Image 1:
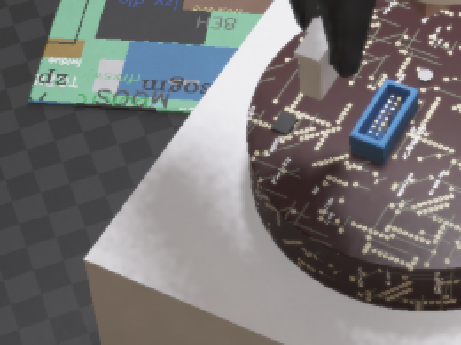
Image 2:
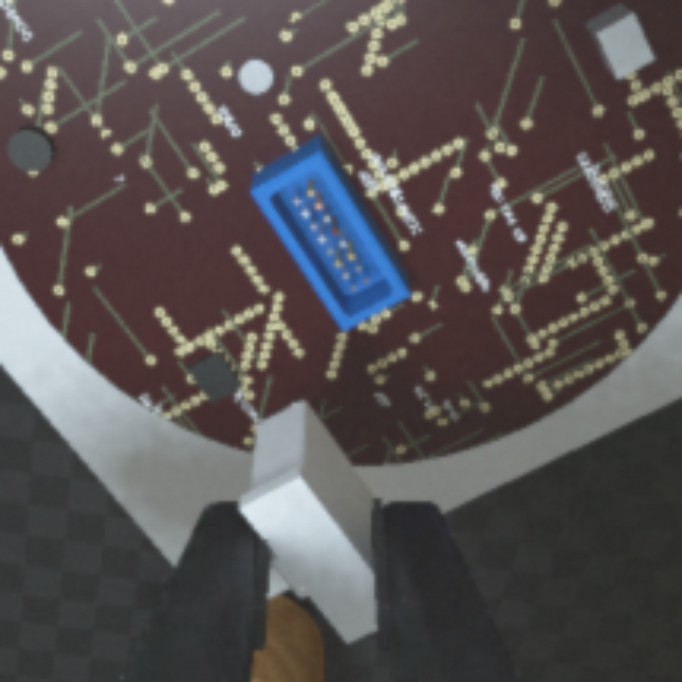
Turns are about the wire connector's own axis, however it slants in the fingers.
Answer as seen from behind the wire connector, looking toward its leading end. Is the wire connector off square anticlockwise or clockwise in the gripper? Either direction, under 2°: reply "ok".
anticlockwise
